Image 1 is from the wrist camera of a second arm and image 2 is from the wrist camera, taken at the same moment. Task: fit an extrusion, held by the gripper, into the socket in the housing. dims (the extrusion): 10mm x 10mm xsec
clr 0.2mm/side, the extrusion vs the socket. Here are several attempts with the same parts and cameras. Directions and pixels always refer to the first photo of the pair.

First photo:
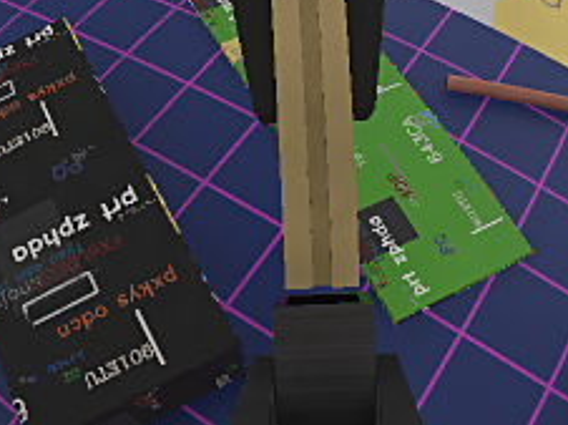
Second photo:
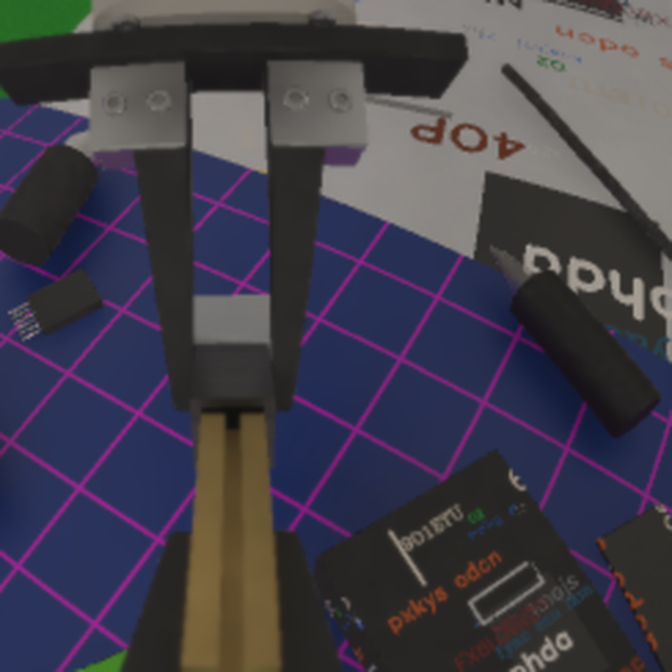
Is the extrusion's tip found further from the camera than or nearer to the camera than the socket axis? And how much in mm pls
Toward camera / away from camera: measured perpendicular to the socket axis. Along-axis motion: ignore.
0.0 mm
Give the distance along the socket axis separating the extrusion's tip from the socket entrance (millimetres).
2.2 mm

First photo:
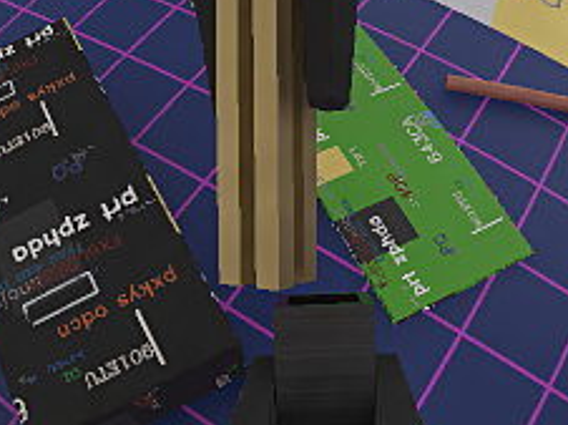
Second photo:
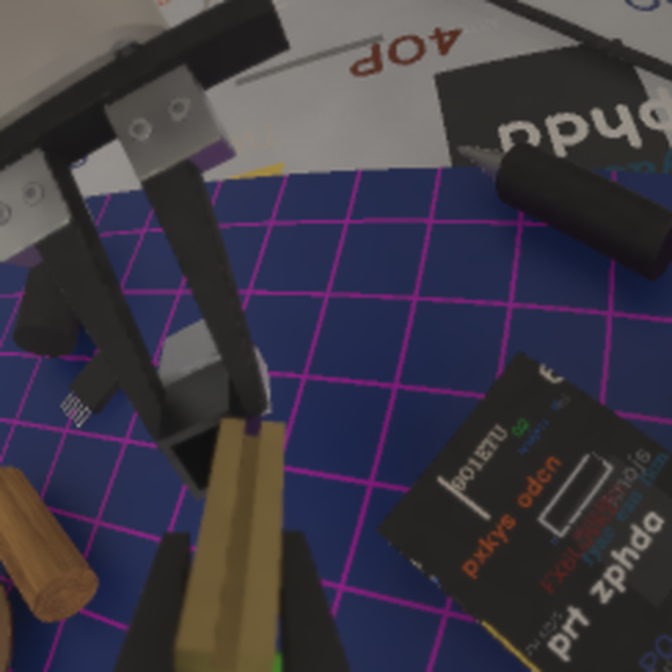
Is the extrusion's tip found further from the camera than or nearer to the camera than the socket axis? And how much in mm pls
Further, 0.1 mm
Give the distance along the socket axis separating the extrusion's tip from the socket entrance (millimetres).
2.8 mm
